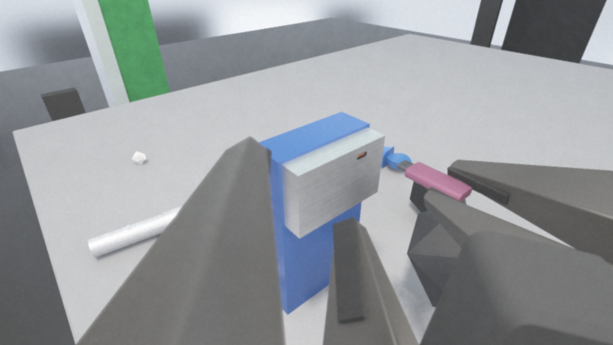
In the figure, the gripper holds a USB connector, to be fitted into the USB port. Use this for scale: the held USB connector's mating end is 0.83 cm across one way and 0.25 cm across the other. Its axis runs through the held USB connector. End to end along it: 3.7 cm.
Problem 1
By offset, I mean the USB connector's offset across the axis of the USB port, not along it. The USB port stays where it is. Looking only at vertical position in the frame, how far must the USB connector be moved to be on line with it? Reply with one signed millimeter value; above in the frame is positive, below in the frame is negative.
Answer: -6 mm
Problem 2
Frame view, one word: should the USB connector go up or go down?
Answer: down
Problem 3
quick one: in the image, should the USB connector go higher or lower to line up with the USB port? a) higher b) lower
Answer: b
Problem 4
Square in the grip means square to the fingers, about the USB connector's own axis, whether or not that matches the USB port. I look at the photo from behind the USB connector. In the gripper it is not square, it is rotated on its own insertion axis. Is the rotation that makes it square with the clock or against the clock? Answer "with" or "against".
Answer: against
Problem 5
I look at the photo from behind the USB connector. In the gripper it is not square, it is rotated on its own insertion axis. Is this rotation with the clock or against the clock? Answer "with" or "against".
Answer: with
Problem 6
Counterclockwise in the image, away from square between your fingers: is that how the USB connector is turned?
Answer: No
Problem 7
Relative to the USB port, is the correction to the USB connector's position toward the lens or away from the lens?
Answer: Away from the lens
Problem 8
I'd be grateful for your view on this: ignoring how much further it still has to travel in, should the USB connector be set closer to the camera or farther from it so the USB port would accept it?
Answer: farther
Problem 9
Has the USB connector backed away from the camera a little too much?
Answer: No
